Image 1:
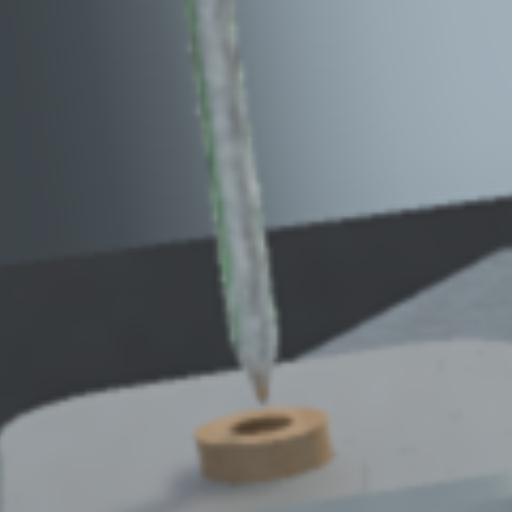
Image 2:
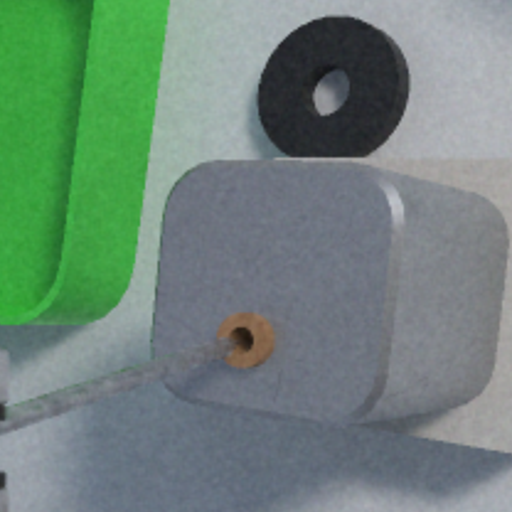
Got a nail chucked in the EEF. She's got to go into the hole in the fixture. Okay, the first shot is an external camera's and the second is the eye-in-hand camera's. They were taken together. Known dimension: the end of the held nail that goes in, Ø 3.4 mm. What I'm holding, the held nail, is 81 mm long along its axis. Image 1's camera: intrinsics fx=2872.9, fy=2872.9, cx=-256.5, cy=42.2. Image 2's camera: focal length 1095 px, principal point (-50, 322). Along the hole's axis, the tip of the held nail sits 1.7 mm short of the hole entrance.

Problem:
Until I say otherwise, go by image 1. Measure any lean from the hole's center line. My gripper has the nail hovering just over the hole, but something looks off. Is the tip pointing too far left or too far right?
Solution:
Too far left.
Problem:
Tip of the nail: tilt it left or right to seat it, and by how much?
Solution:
Right by 1.6°
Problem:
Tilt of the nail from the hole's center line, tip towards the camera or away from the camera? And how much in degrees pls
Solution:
away, 8.4°
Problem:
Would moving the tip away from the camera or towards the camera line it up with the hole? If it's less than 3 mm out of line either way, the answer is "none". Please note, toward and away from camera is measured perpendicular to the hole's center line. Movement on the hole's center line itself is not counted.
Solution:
none
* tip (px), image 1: (263, 402)
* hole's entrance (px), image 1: (260, 425)
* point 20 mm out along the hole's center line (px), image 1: (216, 161)
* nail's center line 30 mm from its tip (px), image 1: (209, 13)
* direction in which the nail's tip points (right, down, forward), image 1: [0.17, 0.96, 0.24]
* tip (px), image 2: (238, 341)
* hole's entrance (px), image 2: (241, 340)
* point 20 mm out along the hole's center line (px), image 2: (181, 341)
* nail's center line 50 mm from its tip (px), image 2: (69, 398)
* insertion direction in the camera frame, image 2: [0.68, 0.00, 0.73]
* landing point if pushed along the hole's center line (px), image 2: (243, 341)
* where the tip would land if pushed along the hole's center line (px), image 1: (266, 425)
